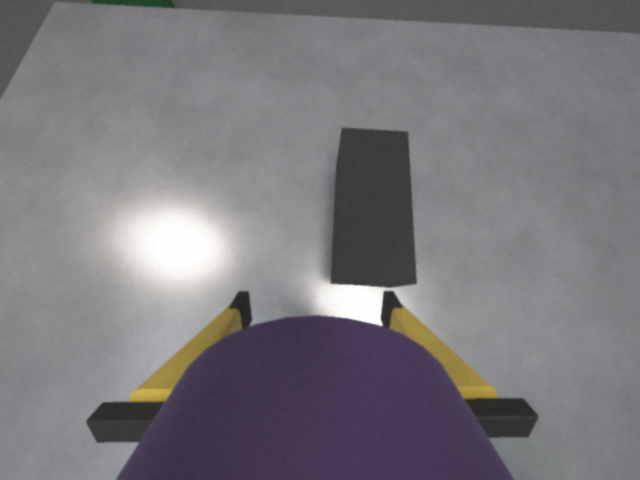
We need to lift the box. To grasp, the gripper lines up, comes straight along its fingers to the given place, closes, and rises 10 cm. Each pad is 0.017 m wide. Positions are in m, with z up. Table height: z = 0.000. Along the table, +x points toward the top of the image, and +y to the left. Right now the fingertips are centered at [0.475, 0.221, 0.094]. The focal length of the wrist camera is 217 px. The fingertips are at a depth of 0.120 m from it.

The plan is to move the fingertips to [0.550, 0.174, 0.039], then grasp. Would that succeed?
Yes
